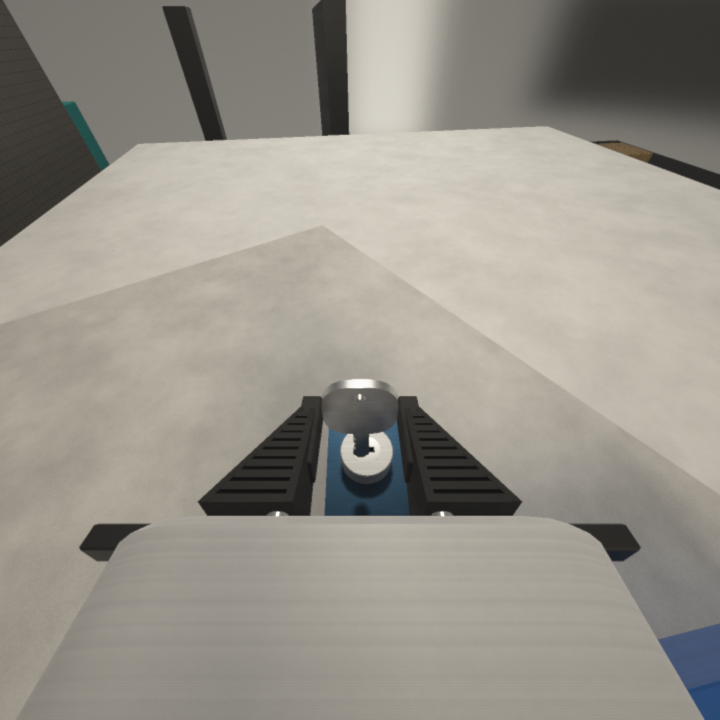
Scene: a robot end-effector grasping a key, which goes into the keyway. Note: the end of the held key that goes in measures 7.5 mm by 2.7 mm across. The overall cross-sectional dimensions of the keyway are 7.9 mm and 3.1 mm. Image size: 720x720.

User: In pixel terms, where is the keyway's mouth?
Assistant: (366, 449)
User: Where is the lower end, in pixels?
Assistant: (360, 454)
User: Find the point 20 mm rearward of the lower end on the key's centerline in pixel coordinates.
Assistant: (360, 429)
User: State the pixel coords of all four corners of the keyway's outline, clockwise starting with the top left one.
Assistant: (358, 446), (374, 446), (374, 452), (358, 452)
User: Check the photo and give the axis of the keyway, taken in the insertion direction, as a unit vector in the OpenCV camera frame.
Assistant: [0.00, 0.67, 0.75]
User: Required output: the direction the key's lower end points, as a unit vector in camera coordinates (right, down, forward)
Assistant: [0.01, 0.73, 0.68]
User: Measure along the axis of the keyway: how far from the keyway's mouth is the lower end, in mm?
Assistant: 11.9 mm
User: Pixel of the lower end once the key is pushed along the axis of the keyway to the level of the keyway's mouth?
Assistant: (360, 465)
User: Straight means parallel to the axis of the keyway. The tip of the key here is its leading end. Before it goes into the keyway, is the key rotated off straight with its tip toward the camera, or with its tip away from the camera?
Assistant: It's rotated with its tip toward the camera.
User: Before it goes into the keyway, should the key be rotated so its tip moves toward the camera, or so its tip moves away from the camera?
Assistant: It should be rotated so its tip moves away from the camera.
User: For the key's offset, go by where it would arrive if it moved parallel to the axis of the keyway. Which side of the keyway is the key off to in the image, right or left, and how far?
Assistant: Left, 2.8 mm
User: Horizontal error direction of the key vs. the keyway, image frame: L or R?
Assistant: L
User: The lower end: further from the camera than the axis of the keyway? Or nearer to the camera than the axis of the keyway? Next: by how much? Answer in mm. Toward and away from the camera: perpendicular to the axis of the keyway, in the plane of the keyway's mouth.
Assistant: 7.9 mm nearer
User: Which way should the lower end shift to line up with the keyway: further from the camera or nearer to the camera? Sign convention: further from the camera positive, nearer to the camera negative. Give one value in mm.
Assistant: 7.9
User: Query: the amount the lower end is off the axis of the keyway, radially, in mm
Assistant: 8.4
